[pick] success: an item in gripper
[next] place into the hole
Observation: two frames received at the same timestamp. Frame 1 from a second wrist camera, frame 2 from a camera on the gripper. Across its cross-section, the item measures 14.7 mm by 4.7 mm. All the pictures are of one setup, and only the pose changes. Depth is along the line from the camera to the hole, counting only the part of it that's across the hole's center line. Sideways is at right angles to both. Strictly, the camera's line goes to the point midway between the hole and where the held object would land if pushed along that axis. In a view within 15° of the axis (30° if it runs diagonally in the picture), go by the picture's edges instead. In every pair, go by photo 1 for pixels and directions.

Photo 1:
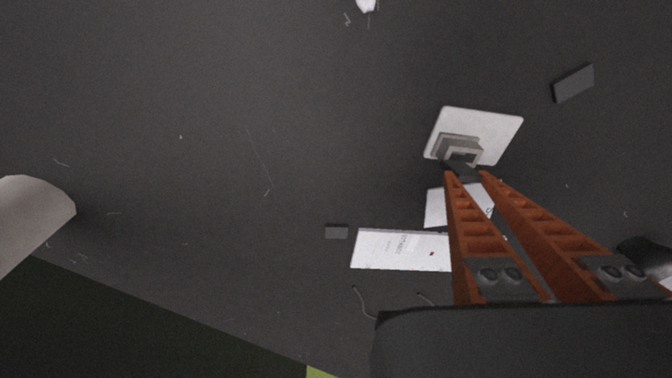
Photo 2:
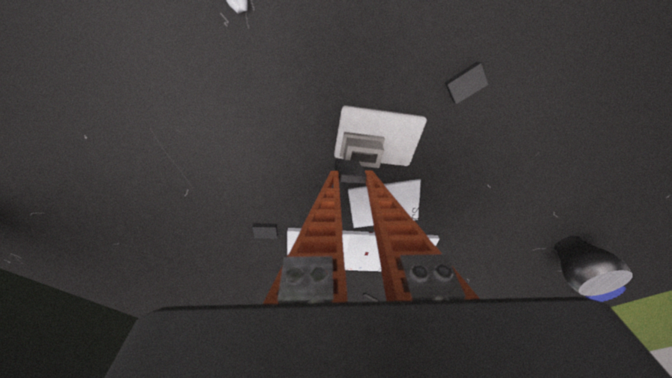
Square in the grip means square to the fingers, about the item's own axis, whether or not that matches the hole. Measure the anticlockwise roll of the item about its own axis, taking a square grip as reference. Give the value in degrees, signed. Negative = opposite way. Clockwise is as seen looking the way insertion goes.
-8
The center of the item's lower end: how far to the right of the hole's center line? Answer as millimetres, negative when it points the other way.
-7.7
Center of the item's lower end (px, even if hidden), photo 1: (450, 163)
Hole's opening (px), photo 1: (462, 157)
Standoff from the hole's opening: 9.5 mm

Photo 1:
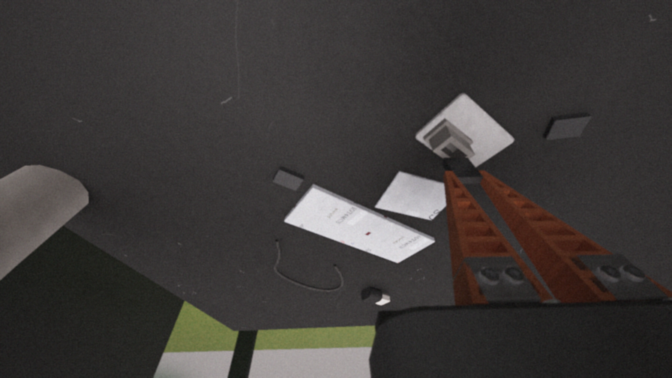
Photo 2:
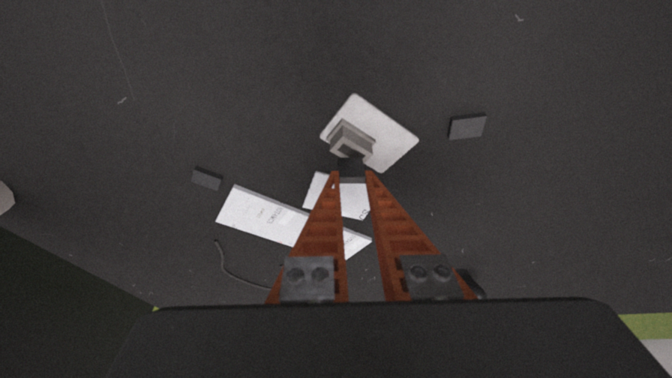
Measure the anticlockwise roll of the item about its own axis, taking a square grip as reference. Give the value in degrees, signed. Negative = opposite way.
0
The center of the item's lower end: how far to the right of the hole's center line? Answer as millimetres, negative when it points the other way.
-1.8
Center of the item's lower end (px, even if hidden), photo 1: (454, 160)
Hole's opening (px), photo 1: (454, 152)
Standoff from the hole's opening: 5.7 mm
